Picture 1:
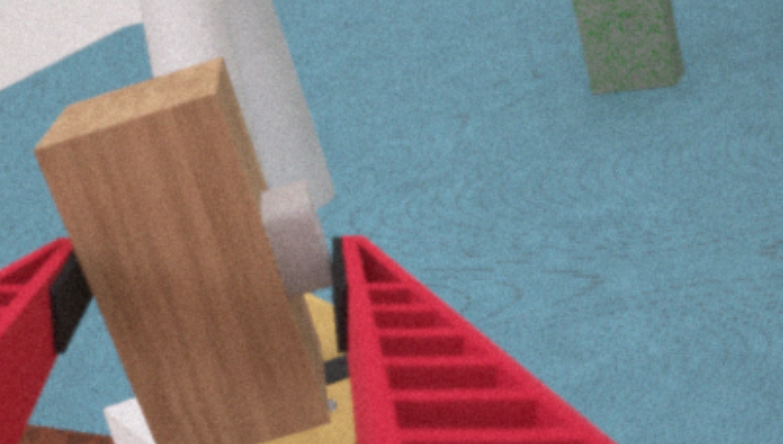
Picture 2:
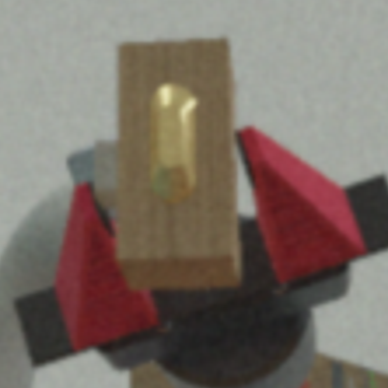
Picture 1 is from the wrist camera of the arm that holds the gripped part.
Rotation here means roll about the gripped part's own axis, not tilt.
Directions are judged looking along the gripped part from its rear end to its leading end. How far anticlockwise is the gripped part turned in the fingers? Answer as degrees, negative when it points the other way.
17
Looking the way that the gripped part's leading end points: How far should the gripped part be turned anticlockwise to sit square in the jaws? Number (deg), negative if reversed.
-17
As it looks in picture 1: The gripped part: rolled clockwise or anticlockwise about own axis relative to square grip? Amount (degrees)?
Anticlockwise, 17°
